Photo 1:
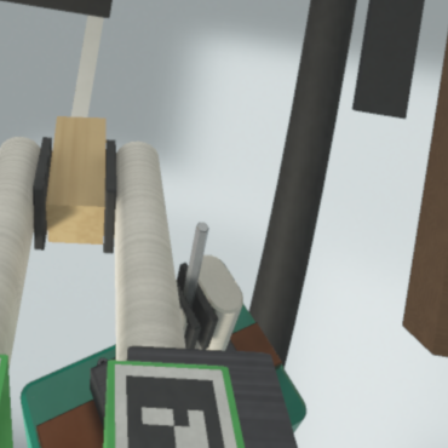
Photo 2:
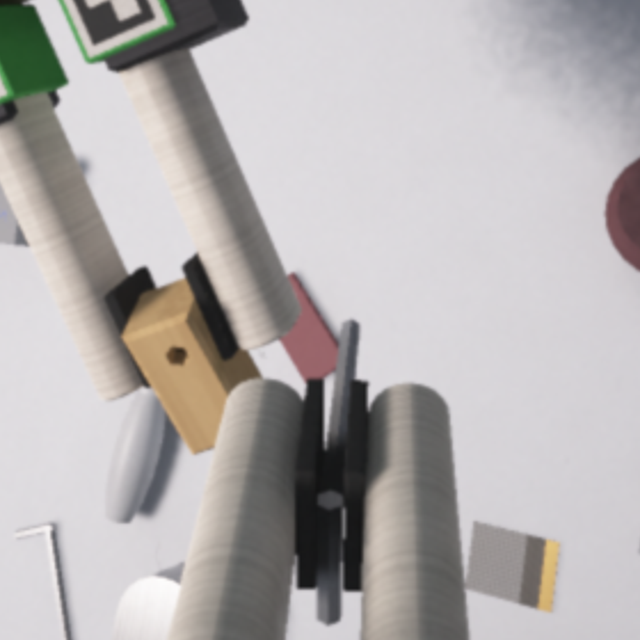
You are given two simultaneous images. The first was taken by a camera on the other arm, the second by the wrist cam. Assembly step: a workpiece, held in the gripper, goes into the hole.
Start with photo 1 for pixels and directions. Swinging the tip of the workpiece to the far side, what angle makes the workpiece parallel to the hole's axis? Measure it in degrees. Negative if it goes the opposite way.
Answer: -3
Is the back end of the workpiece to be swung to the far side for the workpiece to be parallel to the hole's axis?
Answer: yes
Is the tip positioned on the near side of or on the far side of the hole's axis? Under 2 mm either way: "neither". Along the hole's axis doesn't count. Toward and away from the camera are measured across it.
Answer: far side
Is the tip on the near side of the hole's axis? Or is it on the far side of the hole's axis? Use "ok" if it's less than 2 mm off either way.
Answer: far side
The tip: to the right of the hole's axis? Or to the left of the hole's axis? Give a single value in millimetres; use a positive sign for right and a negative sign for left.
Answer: 30.9
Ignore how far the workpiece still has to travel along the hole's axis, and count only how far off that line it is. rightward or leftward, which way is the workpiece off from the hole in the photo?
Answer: rightward
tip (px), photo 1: [202, 226]
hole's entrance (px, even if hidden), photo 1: [81, 220]
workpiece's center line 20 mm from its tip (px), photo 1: [193, 271]
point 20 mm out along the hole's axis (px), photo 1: [81, 263]
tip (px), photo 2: [351, 327]
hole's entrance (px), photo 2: [177, 356]
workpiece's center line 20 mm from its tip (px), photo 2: [343, 394]
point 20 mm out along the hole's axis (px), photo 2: [151, 428]
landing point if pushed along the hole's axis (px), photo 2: [352, 311]
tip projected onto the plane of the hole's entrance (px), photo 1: [205, 214]
